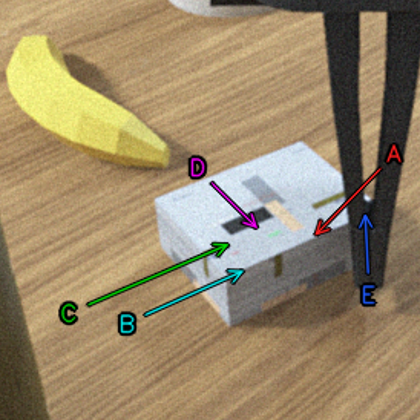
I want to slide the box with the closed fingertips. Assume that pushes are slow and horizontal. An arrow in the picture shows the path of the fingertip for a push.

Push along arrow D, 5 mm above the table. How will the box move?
It slides along with almost no turn.
